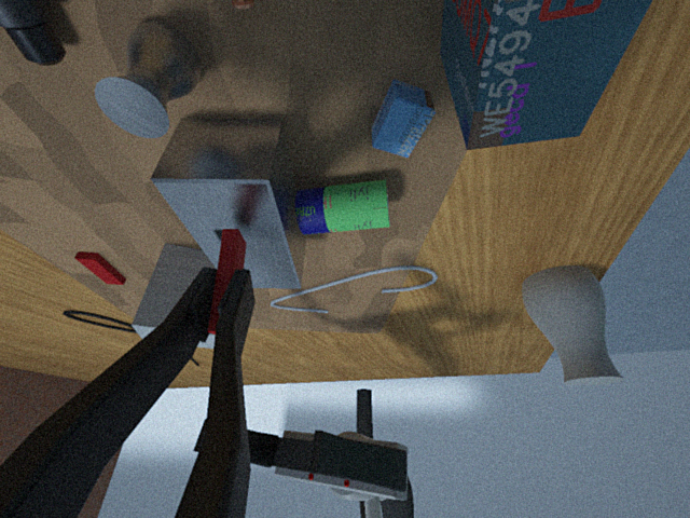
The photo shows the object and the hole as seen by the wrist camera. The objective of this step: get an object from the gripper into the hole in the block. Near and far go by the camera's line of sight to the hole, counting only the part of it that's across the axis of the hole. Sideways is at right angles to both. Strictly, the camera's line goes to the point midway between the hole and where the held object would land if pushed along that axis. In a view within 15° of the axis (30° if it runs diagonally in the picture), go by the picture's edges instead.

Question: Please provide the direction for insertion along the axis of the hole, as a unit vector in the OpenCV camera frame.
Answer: [0.03, -0.85, 0.53]
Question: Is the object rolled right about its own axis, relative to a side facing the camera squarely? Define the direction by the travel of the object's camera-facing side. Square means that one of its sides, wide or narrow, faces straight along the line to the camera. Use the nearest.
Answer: No
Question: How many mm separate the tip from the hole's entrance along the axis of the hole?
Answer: 6.3 mm
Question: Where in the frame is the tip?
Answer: (235, 236)
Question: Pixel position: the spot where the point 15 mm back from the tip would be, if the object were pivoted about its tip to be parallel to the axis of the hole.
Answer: (227, 264)
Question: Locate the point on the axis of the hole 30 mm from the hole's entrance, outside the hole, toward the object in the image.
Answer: (213, 294)
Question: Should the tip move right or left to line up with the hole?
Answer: Left
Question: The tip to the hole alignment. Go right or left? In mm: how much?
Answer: 2.4 mm left
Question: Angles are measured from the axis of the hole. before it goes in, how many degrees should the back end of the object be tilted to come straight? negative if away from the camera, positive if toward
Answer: +7°
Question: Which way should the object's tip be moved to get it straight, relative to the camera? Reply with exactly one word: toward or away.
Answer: away
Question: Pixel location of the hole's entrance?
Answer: (228, 241)
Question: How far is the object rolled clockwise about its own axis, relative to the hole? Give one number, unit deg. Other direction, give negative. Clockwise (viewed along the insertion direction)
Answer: 4
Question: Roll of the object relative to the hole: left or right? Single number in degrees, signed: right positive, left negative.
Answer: 4
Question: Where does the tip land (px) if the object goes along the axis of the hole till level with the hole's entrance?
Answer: (238, 225)
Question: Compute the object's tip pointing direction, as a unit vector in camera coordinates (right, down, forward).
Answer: [-0.02, -0.92, 0.39]
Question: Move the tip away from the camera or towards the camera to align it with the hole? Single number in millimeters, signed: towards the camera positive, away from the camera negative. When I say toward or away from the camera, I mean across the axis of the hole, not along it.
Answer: -15.4
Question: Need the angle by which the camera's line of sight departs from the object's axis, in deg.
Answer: 64
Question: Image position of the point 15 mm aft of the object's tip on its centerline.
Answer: (231, 266)
